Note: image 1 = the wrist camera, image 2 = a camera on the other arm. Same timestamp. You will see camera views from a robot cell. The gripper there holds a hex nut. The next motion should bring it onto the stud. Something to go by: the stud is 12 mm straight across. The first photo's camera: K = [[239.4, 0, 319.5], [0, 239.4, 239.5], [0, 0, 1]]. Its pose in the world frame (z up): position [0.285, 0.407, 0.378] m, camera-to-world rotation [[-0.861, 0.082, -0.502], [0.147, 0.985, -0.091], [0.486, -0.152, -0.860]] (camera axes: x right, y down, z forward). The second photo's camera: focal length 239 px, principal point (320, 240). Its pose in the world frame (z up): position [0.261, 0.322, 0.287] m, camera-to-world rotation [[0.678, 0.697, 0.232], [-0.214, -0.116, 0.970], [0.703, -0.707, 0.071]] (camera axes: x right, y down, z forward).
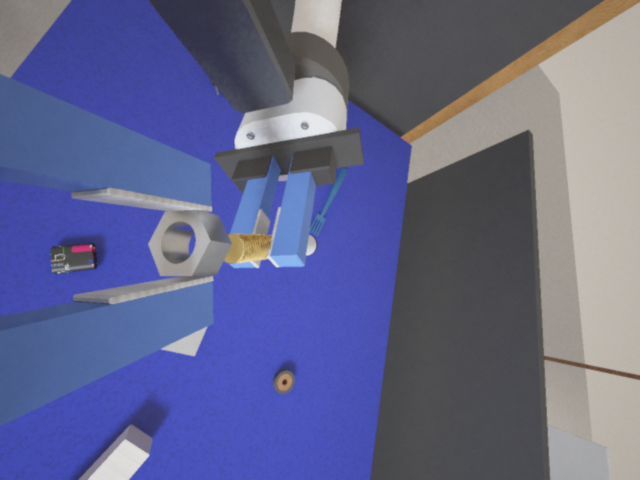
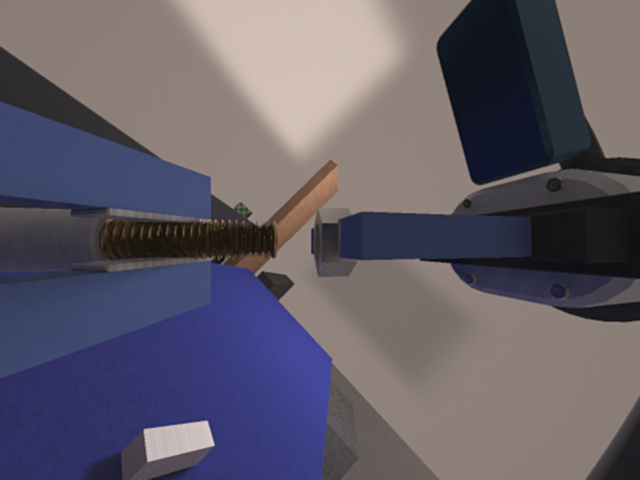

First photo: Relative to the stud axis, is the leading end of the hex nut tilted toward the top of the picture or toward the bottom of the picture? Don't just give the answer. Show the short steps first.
Leading end at (203, 245)
10 mm back along its center line: (178, 242)
If it were straight, that would be at (178, 246)
The difference has a component of 4.3 px toward the top of the picture
At about 3.45 px/mm, that's 4.3 / 3.45 = 1.2 mm
Its rear end leans asin(1.2 / 10) = 7° that way, so its leading end points toward the bottom of the picture
=> down
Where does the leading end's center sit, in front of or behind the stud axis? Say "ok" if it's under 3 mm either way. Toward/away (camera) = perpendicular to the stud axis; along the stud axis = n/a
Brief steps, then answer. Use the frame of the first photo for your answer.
The first photo: leading end at (203, 245), stud at (230, 248)
The second photo: leading end at (317, 242), stud at (275, 239)
Let g be the gap along the axis, d the offset away from the first photo's camera, and s the offset downward in the first photo
s ≈ -1.4 mm
In the first photo it looks 8.3 mm out along the axis: 0.59 g + 0.81 d + 0.01 s = 8.3
In the second photo it looks 13.0 mm out along the axis: 1.0 g - 0.08 s = 13.0
Solving: g = 12.9 mm, d = 0.9 mm
=> ok
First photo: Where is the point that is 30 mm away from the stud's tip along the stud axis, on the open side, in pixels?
(158, 252)
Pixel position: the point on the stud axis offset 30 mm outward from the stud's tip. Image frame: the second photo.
(364, 239)
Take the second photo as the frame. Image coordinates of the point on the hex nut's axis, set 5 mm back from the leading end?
(332, 242)
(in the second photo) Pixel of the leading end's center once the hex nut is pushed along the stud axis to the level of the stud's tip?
(276, 242)
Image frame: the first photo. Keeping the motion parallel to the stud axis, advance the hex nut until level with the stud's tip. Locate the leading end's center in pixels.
(228, 245)
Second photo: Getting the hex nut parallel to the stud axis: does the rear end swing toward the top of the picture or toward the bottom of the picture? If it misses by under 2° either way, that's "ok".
ok
